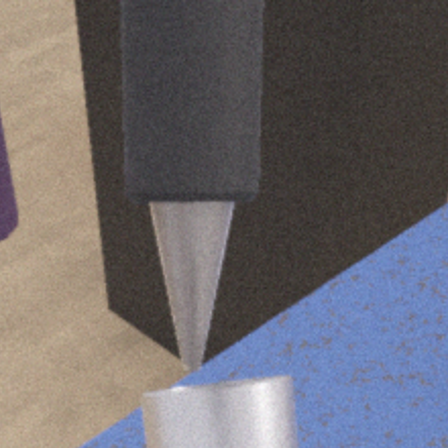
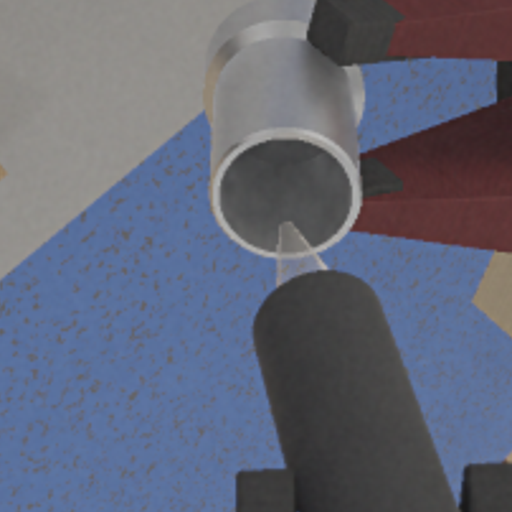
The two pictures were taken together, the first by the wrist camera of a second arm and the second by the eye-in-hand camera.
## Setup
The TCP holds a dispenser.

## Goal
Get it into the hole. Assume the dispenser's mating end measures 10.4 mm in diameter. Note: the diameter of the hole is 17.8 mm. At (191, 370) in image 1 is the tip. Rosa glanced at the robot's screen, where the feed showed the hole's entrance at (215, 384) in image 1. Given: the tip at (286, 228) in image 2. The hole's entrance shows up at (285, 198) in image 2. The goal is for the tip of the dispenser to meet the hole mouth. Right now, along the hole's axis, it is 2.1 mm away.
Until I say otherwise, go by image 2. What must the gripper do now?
Tilt the dispenser's rear end 9.9 degrees to the left and 3.9 degrees away from the viewer, pivoting on its tip. Move the dispenser 3 mm toward the viewer. Then push it straight in.
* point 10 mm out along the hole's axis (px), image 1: (207, 306)
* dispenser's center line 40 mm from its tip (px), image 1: (191, 20)
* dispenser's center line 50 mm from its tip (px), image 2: (370, 491)
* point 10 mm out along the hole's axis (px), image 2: (286, 247)
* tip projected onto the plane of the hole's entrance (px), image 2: (286, 218)
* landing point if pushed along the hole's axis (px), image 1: (193, 387)
